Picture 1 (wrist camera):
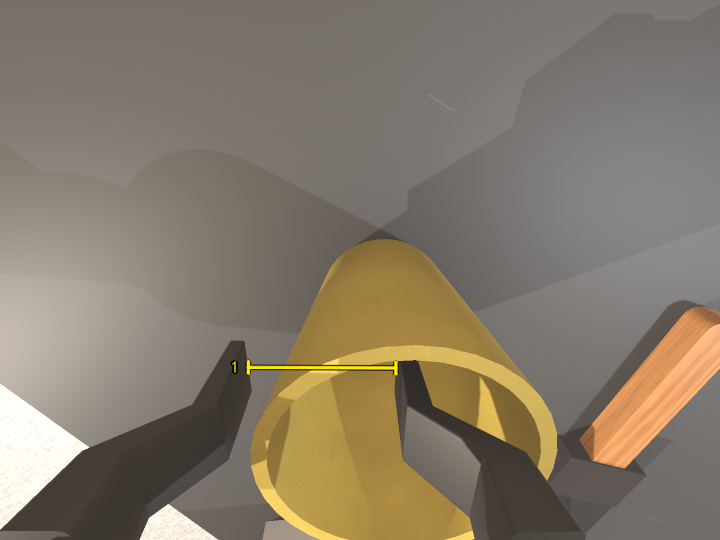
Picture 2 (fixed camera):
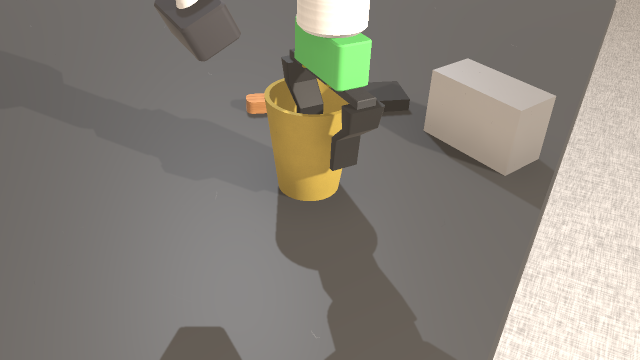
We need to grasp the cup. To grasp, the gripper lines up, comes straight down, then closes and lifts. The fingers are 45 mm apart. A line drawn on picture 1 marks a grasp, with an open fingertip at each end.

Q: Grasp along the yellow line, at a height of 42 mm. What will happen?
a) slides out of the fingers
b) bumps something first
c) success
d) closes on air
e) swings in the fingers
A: c
